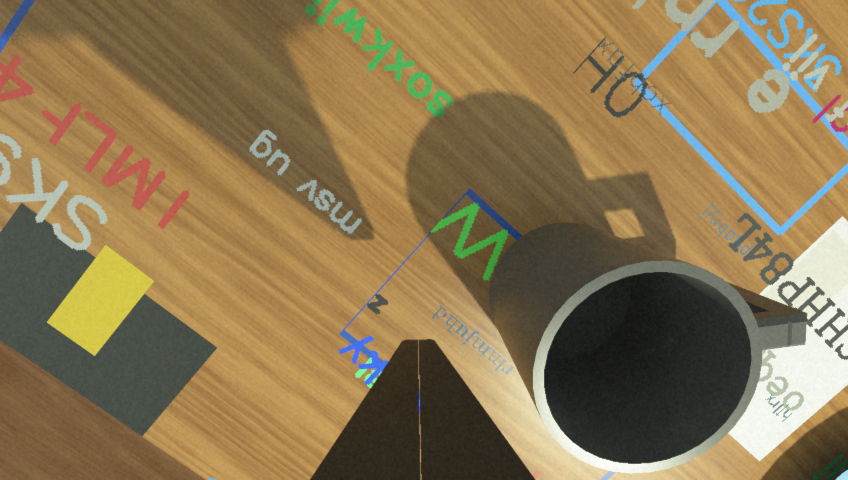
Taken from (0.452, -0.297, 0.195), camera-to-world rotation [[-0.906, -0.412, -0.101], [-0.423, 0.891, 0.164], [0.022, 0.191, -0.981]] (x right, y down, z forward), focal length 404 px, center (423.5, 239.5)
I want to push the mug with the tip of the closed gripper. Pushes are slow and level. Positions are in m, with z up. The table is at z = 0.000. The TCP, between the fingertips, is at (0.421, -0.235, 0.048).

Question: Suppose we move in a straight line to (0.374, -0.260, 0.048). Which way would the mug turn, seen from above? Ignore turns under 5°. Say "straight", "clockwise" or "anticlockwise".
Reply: straight

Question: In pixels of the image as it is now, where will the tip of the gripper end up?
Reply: (556, 335)

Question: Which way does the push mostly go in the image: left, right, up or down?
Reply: right

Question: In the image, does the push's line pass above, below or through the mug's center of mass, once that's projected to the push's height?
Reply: Through it
